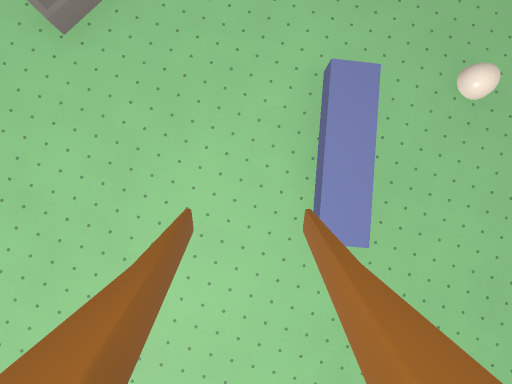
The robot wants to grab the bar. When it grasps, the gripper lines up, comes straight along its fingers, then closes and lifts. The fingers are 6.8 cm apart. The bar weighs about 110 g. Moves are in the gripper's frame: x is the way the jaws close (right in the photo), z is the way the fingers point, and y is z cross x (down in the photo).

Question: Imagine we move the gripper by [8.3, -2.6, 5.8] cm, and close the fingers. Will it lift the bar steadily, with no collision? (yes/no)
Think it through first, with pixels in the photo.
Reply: Open fingertips: [307, 157] and [386, 158]
Their height above the table: 1.5 cm
Way in: clear.
The fingers overlap it by 0.6 cm from their tips.
Width at the pads: 4.3 cm
Once gripped, the pads press on it about 10° from head-on.
Weight: about 110 g
Center of mass: [345, 154]
The pads can hold that.
Answer: yes

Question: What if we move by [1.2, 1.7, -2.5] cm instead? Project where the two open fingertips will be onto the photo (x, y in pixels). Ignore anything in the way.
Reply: [207, 272] and [335, 270]

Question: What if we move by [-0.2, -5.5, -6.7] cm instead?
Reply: [56, 149] and [408, 153]

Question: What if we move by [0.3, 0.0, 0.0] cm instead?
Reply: [196, 219] and [308, 219]
